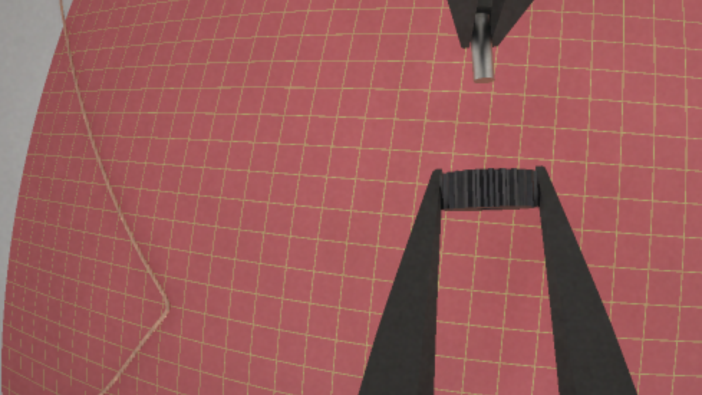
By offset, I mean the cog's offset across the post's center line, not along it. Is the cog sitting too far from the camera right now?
No

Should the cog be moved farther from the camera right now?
Yes

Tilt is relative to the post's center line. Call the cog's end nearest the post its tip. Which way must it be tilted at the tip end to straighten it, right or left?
left

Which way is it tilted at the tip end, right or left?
right

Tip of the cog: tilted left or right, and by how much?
Right by 3°
